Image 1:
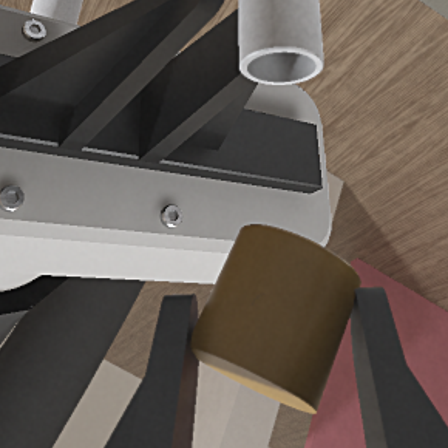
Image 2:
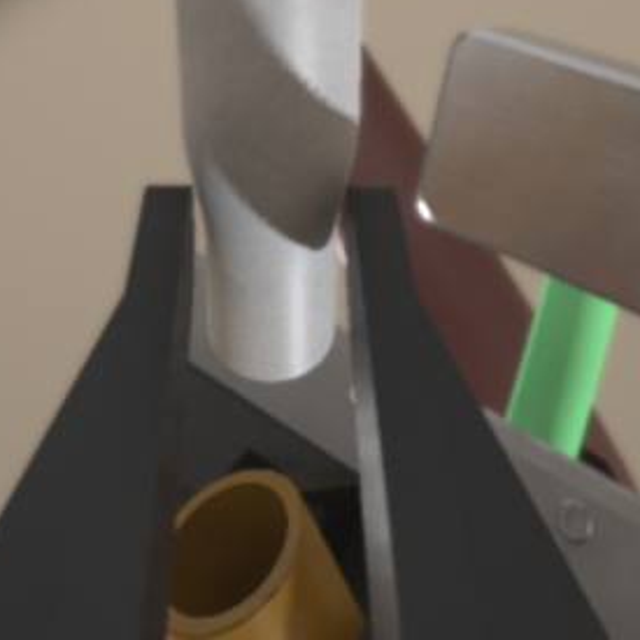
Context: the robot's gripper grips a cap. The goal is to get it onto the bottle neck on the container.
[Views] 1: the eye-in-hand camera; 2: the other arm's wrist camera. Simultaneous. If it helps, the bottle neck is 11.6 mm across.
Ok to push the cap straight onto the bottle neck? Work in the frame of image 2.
Not yet. Tilt the cap's back end 23° to the left and 12° away from the viewer, pivoting on its leading end. Shift the cap 0.48 cm to the right and 0.38 cm away from the viewer. Then guide it straight on.
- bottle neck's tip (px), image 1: (281, 67)
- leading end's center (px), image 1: (300, 255)
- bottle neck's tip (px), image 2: (271, 326)
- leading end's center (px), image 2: (224, 546)
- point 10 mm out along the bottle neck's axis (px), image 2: (271, 404)
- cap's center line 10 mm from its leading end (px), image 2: (267, 625)
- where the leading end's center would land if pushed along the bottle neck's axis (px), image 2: (218, 365)
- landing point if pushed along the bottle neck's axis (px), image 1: (291, 85)
